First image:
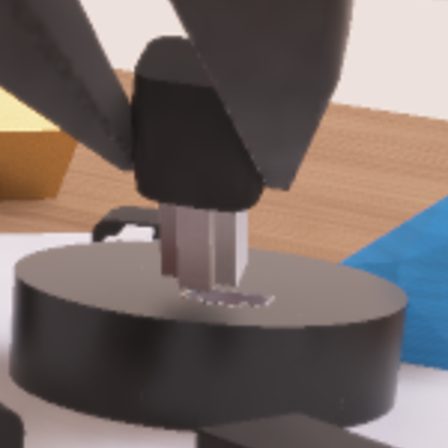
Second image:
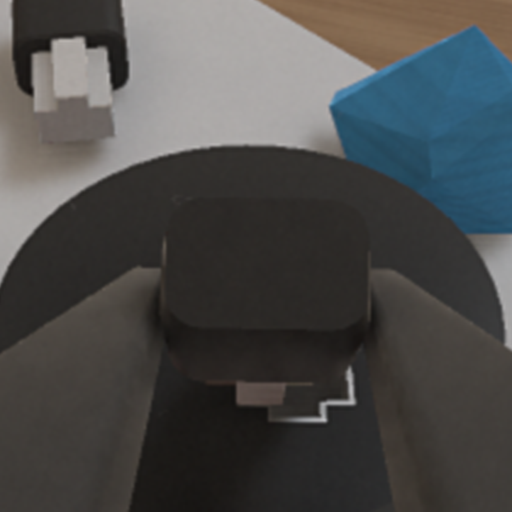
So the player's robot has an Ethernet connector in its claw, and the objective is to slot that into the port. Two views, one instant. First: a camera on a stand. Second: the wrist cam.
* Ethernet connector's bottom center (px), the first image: [205, 268]
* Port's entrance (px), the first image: [228, 296]
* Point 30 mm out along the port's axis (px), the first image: [246, 90]
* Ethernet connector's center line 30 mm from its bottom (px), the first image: [200, 94]
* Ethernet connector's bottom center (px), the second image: [259, 355]
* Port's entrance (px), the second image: [294, 377]
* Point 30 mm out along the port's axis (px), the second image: [303, 180]
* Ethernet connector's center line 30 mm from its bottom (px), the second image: [266, 279]
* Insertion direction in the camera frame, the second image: [-0.02, 0.69, 0.72]
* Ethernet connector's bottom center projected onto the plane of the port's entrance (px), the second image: [259, 376]
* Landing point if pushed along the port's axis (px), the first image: [202, 293]
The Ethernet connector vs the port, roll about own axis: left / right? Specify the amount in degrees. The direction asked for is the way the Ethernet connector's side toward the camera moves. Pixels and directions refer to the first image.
Left, 2°
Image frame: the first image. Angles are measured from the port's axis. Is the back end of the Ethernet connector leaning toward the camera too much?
Yes
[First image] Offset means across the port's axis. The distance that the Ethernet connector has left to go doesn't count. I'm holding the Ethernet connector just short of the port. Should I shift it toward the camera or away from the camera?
I should shift it toward the camera.
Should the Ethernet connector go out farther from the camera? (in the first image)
No
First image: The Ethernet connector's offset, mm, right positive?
-3.8 mm
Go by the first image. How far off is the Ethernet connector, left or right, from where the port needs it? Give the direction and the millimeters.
3.8 mm left
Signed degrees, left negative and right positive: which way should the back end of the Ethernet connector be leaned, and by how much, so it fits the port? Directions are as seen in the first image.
+5°
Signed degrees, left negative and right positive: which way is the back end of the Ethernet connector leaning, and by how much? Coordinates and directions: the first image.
-5°
